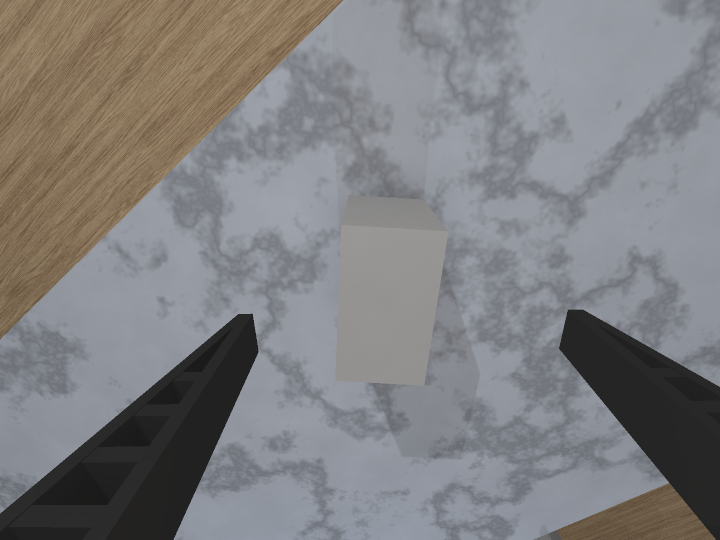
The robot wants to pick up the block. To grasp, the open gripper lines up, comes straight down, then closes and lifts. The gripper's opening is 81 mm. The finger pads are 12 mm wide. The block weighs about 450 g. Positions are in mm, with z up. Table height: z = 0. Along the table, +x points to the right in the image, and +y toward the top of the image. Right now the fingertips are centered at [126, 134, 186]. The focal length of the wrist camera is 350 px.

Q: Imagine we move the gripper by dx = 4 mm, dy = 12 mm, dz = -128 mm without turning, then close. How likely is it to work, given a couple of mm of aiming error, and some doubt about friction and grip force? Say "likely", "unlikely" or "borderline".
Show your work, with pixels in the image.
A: Open fingertips: [324, 197] and [461, 194]
Their height above the table: 58 mm
Way in: clear.
Between the pads: nothing. They close 3 mm to the side of it.
Answer: unlikely
